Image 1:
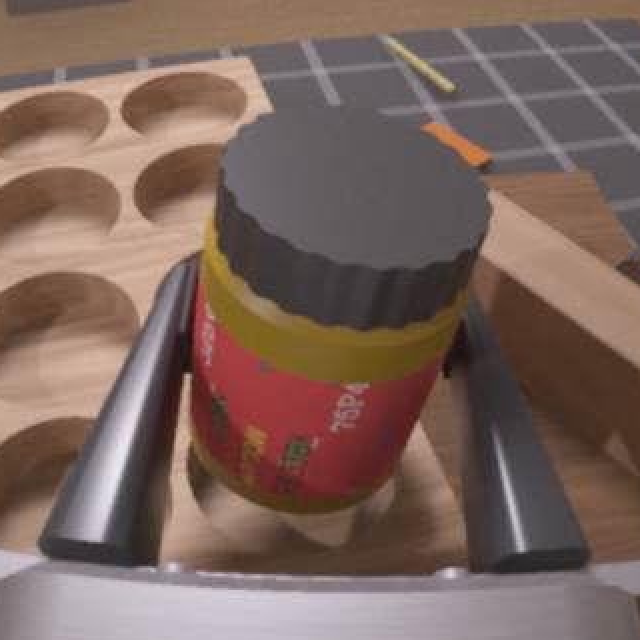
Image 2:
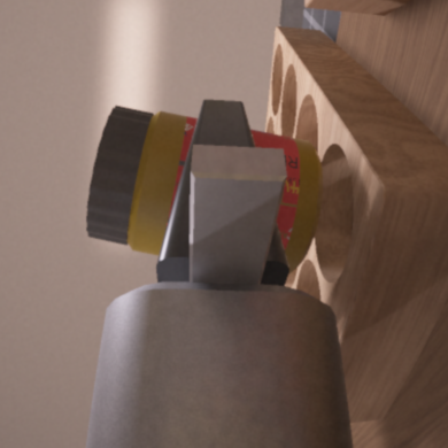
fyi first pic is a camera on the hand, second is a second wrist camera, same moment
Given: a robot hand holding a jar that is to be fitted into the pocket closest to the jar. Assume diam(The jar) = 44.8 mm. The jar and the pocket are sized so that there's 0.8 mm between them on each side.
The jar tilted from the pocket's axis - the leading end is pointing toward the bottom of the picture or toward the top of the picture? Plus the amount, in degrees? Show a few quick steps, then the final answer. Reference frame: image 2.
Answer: Leading end at [299, 208]
50 mm back along its center line: [146, 180]
If it were straight, that would be at [145, 201]
The difference has a component of 20.1 px toward the top of the picture
At about 3.13 px/mm, that's 20.1 / 3.13 = 6.4 mm
Its back end leans asin(6.4 / 50) = 7° that way, so its leading end points toward the bottom of the picture
=> Down, 7 degrees

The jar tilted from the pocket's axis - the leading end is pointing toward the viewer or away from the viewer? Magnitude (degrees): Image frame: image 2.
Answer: Away, 6 degrees
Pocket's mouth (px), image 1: [293, 459]
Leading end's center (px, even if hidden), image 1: [295, 426]
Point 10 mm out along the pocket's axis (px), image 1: [292, 433]
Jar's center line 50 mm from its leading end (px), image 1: [342, 244]
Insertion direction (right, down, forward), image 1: [-0.03, 0.80, 0.60]
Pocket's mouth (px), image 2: [330, 213]
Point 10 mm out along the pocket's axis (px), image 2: [301, 212]
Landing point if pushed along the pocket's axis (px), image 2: [330, 209]
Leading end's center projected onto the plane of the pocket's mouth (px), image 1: [296, 454]
